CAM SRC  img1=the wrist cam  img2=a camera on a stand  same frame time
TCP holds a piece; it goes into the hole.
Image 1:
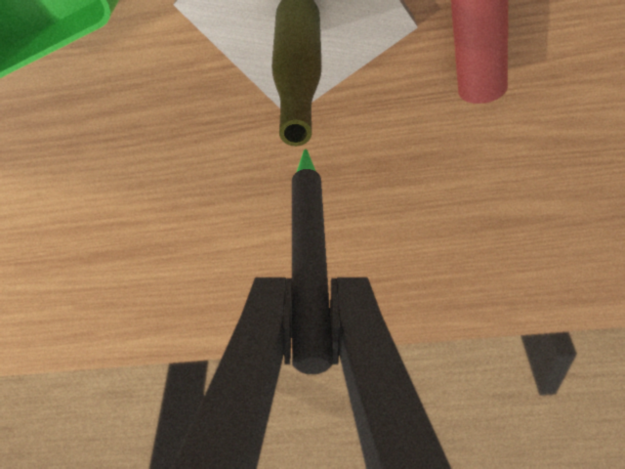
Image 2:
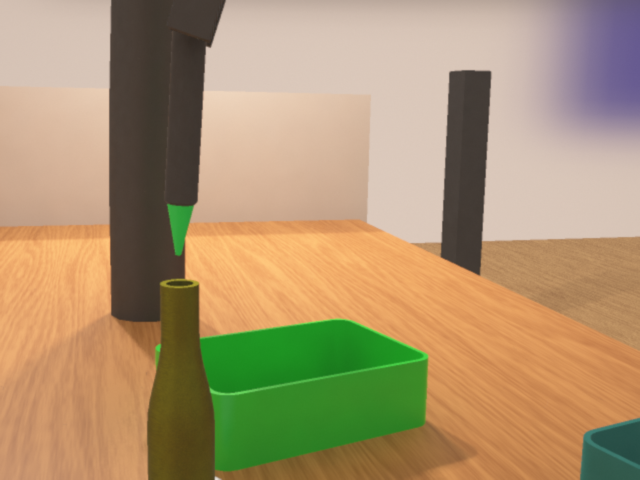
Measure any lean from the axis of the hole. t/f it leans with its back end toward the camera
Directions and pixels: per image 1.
true

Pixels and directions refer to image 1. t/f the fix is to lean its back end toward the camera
false

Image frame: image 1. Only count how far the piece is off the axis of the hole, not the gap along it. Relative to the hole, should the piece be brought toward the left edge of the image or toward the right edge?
It should be brought toward the left edge.

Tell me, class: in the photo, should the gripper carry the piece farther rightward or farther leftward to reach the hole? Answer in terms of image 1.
It should carry it farther leftward.

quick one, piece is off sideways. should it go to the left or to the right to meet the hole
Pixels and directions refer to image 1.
to the left
